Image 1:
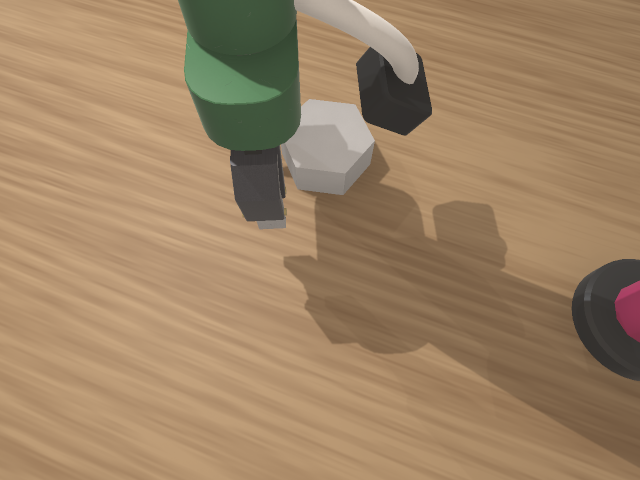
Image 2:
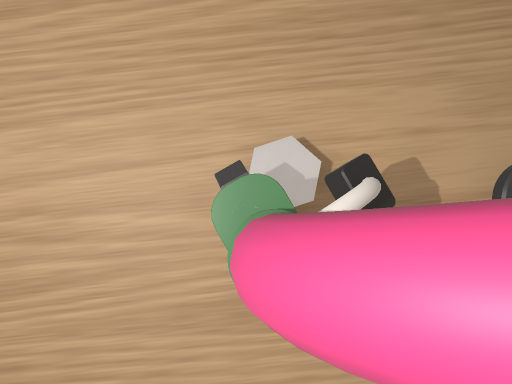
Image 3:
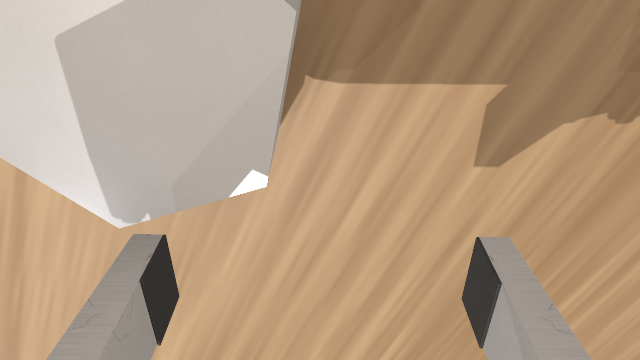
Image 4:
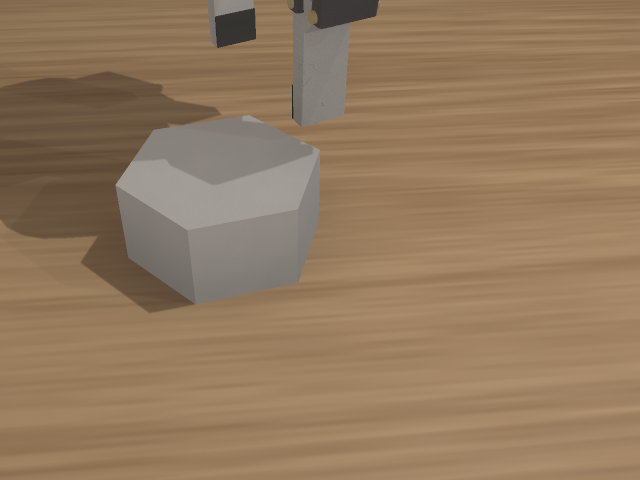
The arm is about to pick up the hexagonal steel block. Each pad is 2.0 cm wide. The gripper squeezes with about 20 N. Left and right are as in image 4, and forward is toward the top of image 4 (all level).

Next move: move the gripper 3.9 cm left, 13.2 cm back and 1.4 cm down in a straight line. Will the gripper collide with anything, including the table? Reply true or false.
true
